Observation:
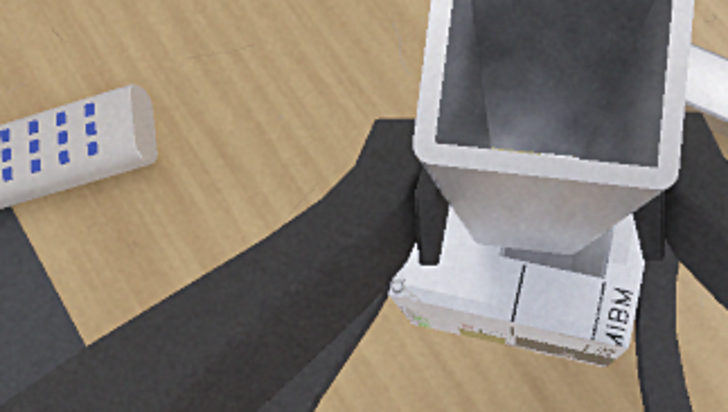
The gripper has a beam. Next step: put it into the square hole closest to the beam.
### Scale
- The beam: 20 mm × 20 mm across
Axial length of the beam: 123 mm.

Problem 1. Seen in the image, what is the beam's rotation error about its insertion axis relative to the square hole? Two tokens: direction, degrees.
anticlockwise 6
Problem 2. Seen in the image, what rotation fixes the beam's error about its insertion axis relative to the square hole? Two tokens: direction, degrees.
clockwise 6
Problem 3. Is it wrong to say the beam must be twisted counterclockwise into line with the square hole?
Yes
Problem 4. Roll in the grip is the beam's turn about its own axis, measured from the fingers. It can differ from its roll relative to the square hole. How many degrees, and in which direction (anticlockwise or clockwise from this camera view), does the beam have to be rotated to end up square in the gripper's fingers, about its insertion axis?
8°, anticlockwise
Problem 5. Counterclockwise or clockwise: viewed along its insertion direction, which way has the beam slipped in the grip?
It has slipped clockwise in the grip.
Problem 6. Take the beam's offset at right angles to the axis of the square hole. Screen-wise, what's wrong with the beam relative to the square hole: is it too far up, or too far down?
It's too far up on the screen.
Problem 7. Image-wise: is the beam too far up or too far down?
Too far up
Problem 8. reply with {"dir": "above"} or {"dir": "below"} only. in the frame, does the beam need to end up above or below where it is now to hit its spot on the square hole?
{"dir": "below"}
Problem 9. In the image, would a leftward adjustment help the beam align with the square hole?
No
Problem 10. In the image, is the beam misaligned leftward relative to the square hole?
Yes
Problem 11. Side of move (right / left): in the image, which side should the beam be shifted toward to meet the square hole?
Right
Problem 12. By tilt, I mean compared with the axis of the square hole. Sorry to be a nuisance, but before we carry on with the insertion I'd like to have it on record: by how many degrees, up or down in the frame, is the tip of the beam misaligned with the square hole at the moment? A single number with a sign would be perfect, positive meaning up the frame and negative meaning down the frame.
+8°
